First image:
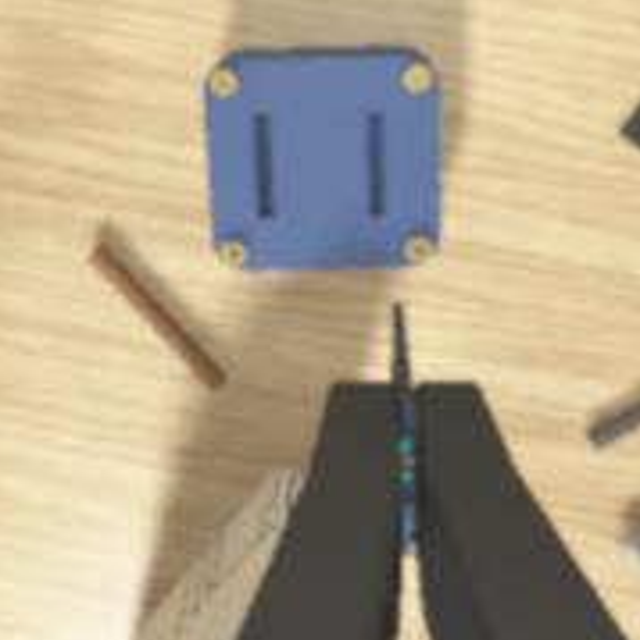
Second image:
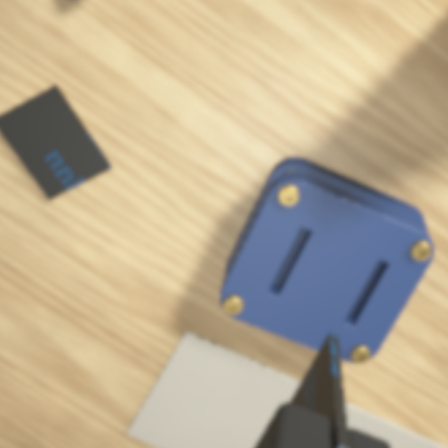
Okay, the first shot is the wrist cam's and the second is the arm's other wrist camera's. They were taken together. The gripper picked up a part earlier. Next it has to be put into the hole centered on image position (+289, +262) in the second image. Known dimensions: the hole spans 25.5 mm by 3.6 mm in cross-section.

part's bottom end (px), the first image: (396, 367)
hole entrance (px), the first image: (375, 163)
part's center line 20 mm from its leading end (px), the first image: (402, 433)
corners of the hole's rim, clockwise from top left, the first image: (367, 112), (382, 111), (384, 214), (369, 214)
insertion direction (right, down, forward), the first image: [0.00, -0.23, 0.97]
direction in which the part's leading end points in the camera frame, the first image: [0.00, -0.28, 0.96]
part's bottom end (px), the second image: (307, 378)
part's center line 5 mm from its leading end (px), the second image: (308, 394)
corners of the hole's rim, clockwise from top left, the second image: (301, 227), (312, 231), (277, 296), (267, 292)
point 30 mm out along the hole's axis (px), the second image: (286, 320)
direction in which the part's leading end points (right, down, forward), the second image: [-0.04, -0.28, 0.96]
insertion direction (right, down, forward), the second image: [-0.02, -0.32, 0.95]
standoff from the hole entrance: 73.4 mm
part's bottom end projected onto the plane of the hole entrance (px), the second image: (307, 215)
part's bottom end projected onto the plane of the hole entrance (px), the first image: (384, 231)

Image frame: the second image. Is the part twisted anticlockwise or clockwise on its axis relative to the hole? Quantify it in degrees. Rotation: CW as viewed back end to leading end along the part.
1° clockwise

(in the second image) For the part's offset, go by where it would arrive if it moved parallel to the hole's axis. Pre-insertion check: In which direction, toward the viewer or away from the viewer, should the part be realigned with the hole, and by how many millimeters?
Away from the viewer, 16.5 mm

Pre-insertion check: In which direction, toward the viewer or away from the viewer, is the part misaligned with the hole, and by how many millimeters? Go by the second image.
Toward the viewer, 16.5 mm

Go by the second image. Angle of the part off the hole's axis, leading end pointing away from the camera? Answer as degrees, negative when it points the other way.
2
